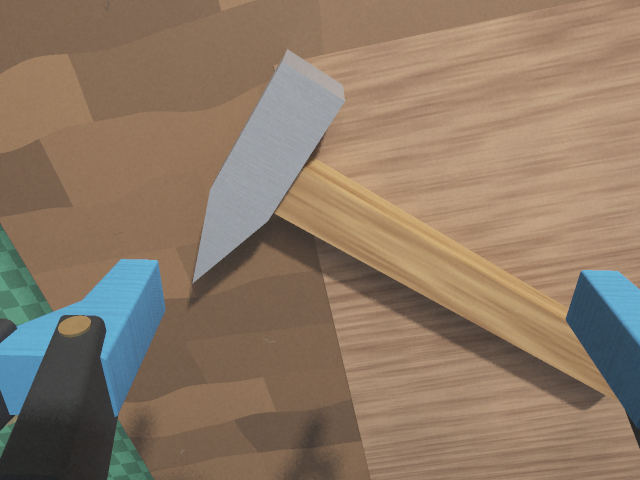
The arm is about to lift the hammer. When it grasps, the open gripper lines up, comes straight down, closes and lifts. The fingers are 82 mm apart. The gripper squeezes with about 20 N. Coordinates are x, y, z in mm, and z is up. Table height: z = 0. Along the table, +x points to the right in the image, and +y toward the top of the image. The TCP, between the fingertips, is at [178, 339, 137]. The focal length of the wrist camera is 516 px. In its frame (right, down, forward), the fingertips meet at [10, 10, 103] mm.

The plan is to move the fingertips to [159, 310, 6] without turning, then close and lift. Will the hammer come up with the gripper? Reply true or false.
true

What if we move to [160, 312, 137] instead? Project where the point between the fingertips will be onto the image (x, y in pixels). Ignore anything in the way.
[281, 386]

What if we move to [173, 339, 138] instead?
[342, 296]

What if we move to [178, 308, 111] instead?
[355, 332]

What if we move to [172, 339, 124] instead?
[337, 258]
